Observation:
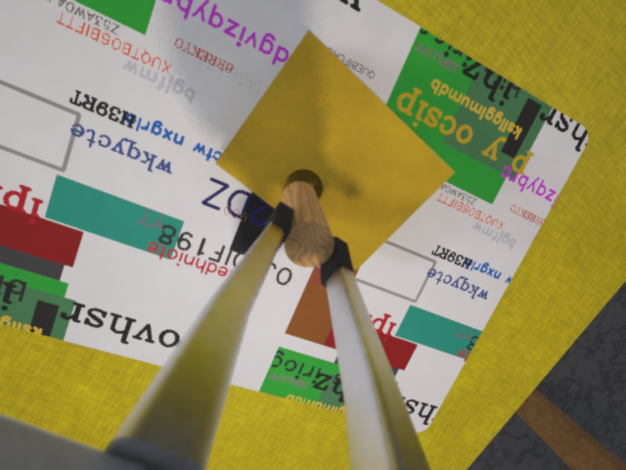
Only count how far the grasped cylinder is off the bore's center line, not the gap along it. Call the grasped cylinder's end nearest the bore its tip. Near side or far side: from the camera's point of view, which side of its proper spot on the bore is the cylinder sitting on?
Far side
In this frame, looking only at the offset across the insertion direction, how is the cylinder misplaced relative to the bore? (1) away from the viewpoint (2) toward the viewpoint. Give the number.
1
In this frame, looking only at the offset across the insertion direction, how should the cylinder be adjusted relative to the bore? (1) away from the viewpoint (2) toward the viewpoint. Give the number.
2
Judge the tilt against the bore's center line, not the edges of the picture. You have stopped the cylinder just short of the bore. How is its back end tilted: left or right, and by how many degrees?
Right, 6°
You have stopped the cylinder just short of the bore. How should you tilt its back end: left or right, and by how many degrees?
Left, 6°
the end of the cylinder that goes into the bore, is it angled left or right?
left
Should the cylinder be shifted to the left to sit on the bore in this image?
No
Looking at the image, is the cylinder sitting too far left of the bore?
Yes
